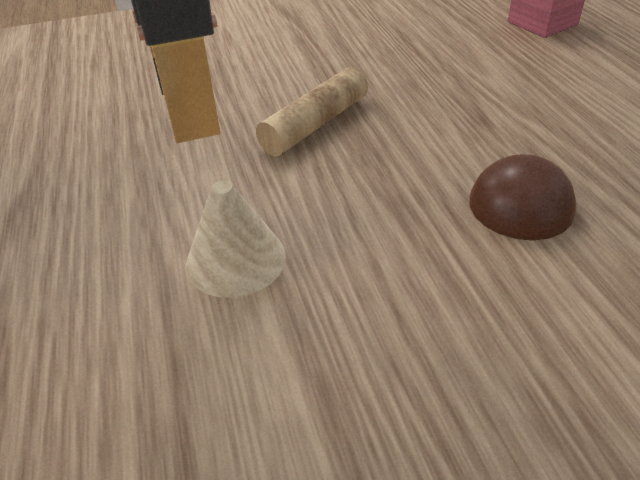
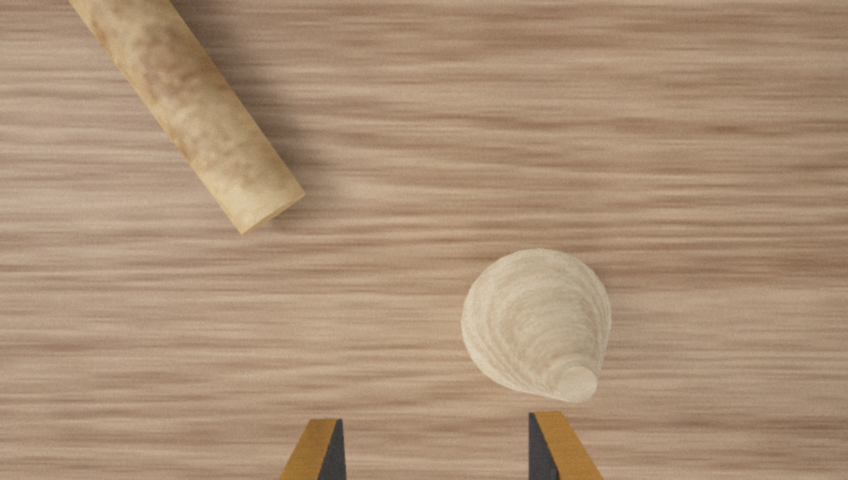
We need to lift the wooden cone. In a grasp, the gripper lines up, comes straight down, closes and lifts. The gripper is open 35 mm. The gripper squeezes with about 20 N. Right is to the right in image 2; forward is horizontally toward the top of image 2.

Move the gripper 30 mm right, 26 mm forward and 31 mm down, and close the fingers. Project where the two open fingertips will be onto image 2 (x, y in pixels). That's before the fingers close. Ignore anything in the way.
(486, 288) and (630, 283)

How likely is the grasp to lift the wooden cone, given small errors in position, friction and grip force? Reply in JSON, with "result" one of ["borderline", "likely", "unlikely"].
{"result": "unlikely"}
